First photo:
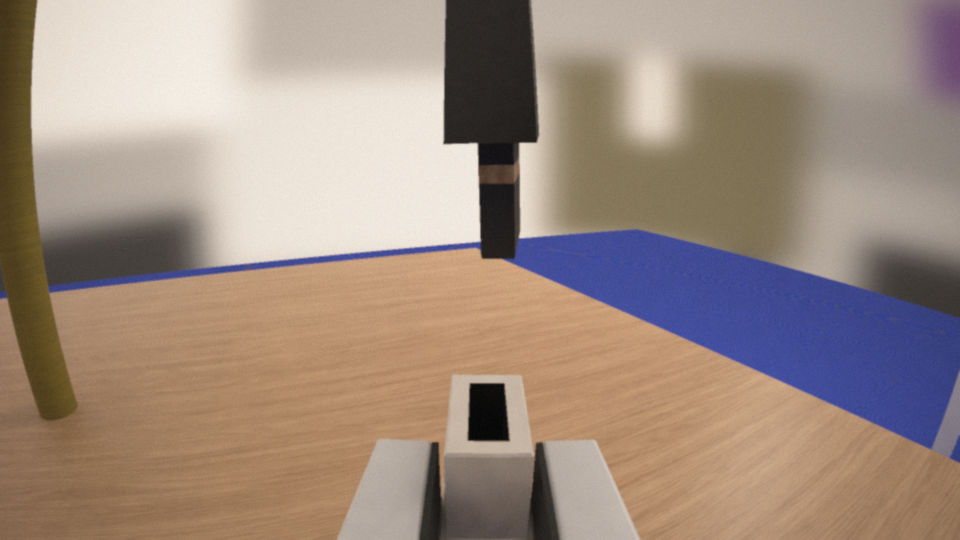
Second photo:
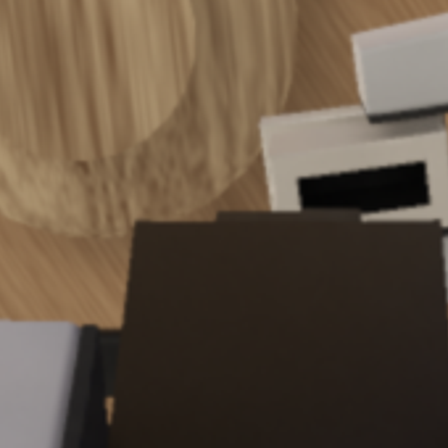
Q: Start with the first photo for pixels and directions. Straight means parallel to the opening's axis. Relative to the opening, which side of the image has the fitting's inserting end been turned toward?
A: Right
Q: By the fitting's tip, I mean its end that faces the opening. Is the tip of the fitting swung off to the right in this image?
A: Yes.
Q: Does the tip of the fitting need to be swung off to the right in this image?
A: No.
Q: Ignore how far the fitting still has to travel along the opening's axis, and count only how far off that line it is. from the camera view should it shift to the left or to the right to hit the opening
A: to the left
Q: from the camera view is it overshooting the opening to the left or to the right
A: to the right
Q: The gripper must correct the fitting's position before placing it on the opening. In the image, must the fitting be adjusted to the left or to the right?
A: To the left
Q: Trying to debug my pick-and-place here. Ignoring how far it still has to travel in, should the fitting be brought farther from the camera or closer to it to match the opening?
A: Closer
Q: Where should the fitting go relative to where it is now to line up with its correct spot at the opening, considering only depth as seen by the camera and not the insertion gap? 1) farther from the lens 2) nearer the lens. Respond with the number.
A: 2
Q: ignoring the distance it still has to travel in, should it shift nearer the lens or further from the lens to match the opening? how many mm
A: nearer the lens, 9.2 mm
